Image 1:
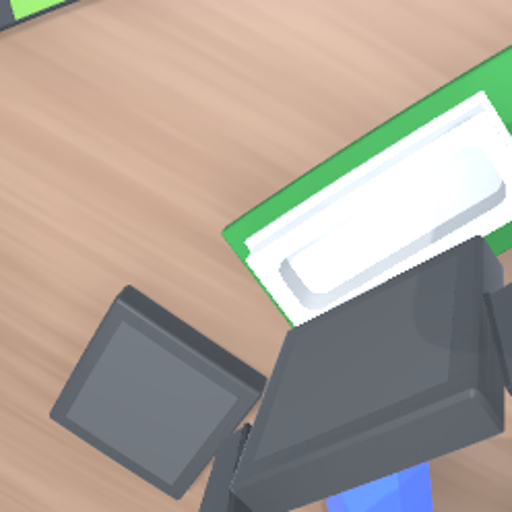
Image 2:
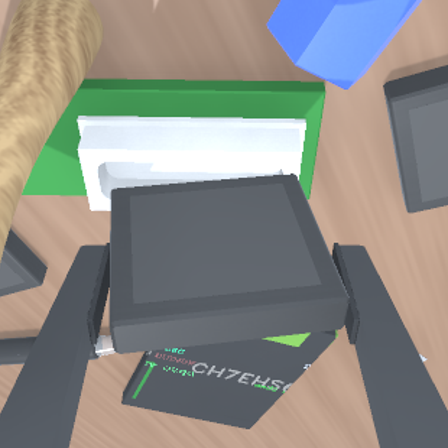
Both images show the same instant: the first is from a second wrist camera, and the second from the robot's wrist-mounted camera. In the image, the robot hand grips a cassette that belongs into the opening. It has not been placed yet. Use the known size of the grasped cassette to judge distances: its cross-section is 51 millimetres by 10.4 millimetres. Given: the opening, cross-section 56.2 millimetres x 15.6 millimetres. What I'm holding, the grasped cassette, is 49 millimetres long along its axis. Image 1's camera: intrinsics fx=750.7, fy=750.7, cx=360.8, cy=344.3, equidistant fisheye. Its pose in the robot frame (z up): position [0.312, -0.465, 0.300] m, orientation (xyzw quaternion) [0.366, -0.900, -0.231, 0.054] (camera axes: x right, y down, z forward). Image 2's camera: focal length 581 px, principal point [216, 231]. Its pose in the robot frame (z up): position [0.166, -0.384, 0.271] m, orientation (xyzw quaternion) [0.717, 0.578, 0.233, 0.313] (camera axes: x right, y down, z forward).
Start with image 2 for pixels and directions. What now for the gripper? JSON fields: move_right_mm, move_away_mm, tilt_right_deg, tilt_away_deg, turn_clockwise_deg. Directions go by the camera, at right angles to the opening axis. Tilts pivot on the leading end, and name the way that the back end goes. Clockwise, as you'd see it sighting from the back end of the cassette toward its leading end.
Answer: {"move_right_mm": -4.5, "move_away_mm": 9.7, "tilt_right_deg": -9, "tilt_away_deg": 7, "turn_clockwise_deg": 0}

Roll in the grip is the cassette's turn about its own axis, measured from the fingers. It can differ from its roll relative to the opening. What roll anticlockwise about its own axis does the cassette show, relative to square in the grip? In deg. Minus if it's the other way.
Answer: 0
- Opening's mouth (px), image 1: [389, 231]
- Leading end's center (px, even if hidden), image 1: [389, 301]
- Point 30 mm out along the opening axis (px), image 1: [383, 280]
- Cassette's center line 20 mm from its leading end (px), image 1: [378, 358]
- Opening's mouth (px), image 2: [190, 183]
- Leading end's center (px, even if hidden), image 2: [205, 194]
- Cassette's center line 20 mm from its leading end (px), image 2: [214, 241]
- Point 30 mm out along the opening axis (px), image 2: [184, 256]
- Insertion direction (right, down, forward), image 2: [0.03, -0.72, 0.70]
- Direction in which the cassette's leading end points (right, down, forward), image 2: [-0.13, -0.63, 0.76]
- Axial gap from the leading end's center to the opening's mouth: 15.4 mm
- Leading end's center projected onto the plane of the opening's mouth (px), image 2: [207, 159]
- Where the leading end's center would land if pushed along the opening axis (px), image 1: [392, 274]

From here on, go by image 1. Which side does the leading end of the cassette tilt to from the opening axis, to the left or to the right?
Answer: Right

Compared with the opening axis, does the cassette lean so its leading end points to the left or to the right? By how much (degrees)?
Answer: Right, 3 degrees
